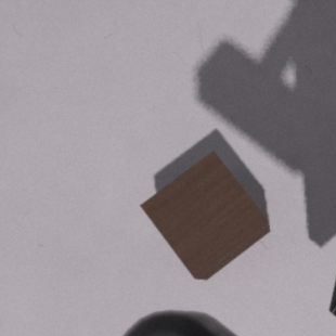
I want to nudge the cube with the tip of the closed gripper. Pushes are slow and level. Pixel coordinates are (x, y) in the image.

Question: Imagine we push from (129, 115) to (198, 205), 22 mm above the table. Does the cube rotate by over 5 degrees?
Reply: No.
